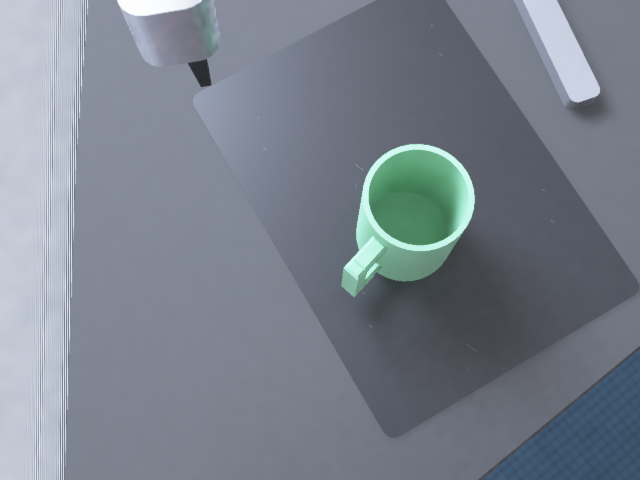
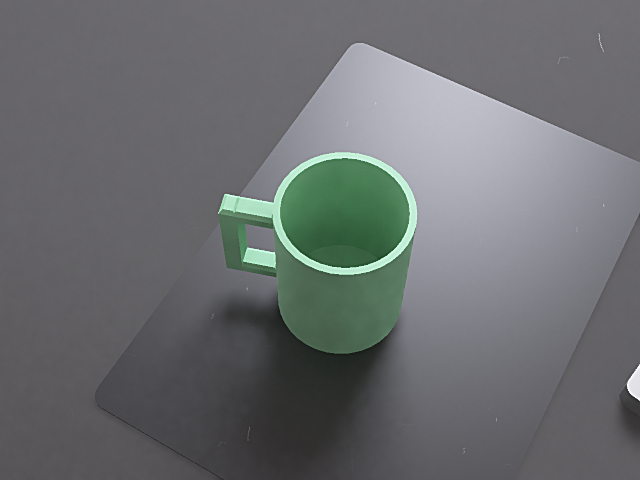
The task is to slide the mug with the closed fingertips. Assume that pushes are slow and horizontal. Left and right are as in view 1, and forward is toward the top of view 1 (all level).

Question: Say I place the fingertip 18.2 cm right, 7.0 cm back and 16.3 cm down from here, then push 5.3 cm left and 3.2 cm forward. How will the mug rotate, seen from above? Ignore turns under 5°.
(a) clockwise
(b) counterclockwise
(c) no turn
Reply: b
